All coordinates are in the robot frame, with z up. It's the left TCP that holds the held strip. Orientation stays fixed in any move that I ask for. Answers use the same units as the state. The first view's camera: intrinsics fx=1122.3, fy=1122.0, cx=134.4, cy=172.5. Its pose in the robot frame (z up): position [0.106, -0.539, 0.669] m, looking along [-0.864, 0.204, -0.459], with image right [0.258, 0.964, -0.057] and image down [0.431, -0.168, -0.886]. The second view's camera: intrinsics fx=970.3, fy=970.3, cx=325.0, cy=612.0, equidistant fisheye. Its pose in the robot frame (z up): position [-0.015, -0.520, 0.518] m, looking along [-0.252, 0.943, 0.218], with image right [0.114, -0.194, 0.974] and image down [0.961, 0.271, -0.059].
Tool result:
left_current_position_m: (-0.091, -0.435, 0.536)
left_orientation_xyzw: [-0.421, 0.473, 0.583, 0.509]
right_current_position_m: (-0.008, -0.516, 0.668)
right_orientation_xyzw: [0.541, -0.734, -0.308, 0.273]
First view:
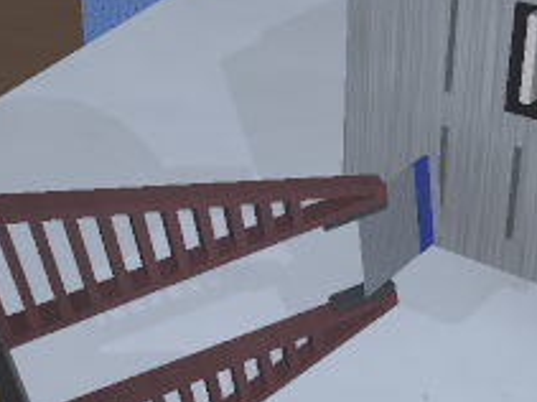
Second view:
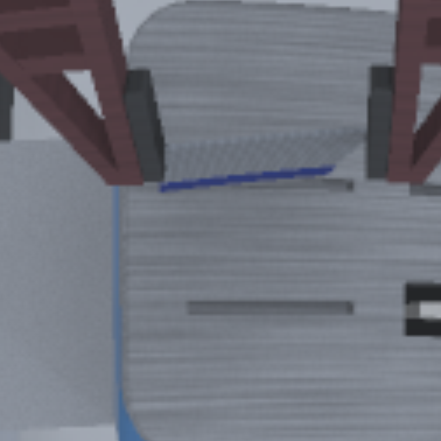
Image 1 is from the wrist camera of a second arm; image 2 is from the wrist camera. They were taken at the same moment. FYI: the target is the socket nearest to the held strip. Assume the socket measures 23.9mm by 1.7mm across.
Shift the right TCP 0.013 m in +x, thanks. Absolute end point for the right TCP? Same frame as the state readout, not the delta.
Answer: (0.005, -0.516, 0.668)
